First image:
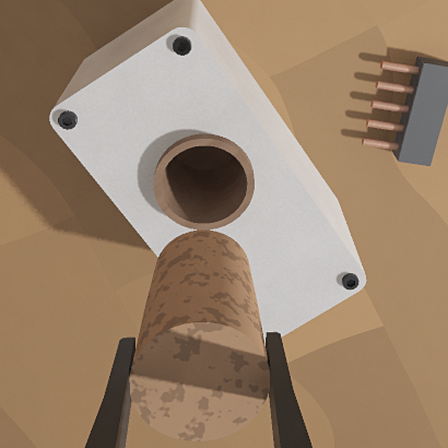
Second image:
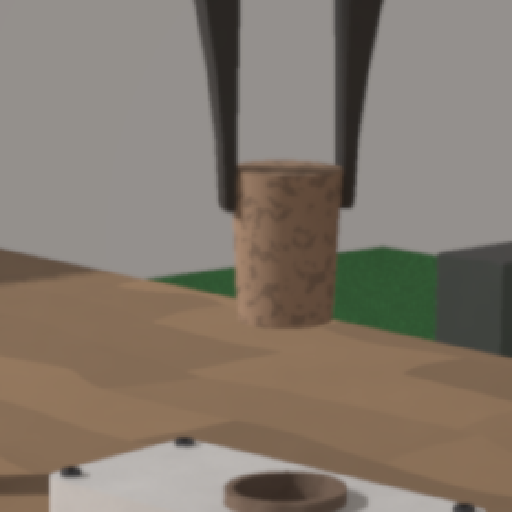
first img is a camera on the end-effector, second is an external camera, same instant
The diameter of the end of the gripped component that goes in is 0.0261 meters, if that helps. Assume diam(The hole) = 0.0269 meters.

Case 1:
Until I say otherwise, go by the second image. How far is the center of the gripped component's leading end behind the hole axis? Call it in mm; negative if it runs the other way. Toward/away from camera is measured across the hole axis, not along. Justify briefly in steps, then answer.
The second image: leading end at (285, 318), hole at (285, 487)
The first image: leading end at (202, 272), hole at (204, 185)
Let g be the gap along the axis, d the offset away from the second image's camera, and s the offset to the right in the second image
s ≈ -0.5 mm
In the second image it looks 42.3 mm out along the axis: 0.96 g + 0.28 d = 42.3
In the first image it looks 21.5 mm out along the axis: 0.45 g + 0.87 d - 0.2 s = 21.5
Solving: g = 43.4 mm, d = 2.1 mm
Answer: 2.1
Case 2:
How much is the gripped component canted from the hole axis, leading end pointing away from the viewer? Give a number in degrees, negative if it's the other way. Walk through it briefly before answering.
If it were straight, the gripped component would be seen about 79° from end-on
It's seen about 77° from end-on
Its tail end leans 79 - 77 = 2° toward the viewer, so its leading end points away from the viewer
Answer: 2
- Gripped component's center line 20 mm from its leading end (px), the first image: (201, 322)
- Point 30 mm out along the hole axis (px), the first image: (203, 236)
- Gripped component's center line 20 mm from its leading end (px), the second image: (286, 241)
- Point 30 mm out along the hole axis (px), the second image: (286, 372)
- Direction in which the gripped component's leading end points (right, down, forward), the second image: [-0.03, 0.98, 0.17]
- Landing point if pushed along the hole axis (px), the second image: (283, 484)
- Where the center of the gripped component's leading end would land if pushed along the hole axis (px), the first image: (204, 191)
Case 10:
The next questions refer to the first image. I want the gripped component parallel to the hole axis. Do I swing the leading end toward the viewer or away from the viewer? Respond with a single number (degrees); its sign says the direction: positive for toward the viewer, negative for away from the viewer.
1
